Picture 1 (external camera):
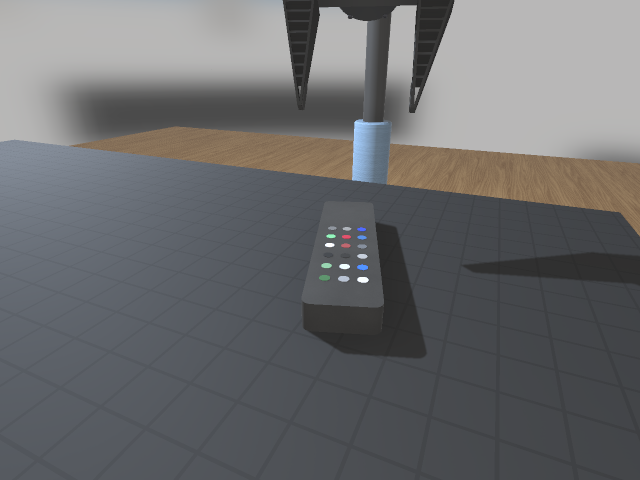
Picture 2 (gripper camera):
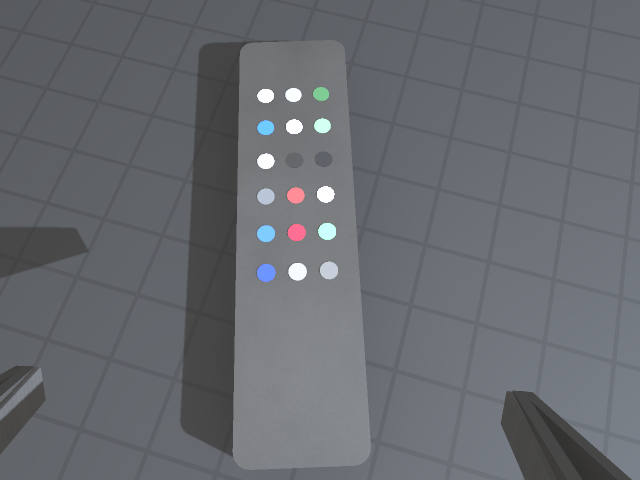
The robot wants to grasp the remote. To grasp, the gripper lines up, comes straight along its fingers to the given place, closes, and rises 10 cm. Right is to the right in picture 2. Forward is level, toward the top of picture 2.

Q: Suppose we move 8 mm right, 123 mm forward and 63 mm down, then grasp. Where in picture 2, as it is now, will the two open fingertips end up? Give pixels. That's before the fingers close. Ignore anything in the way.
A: [201, 69] and [432, 79]

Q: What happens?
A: The fingers miss it, and close on air.

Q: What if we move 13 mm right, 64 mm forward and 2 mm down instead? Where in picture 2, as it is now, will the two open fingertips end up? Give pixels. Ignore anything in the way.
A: [150, 110] and [524, 125]
